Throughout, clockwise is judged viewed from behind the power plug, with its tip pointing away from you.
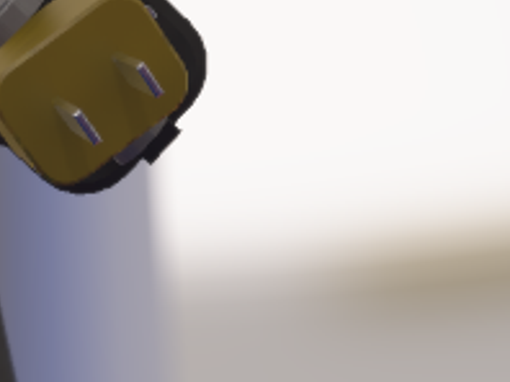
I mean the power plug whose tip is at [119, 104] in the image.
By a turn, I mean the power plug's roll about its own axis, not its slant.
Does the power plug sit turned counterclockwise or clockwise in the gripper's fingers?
Counterclockwise

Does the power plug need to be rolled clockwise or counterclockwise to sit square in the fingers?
Clockwise
